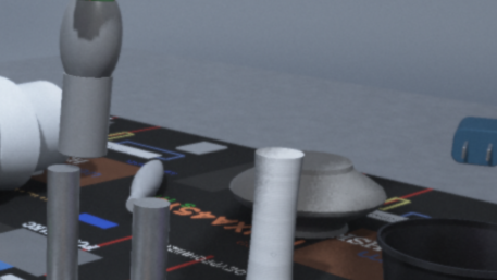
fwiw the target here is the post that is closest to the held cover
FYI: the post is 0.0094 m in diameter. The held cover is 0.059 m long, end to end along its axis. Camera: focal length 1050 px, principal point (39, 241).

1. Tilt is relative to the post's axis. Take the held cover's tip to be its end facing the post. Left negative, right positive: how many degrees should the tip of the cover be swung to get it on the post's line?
3°
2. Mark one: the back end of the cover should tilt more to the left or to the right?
left
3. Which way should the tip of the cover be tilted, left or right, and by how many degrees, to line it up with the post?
Right, 3 degrees
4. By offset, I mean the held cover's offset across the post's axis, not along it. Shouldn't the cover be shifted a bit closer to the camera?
Yes
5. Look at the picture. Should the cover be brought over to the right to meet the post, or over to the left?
left
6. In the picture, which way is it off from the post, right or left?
right
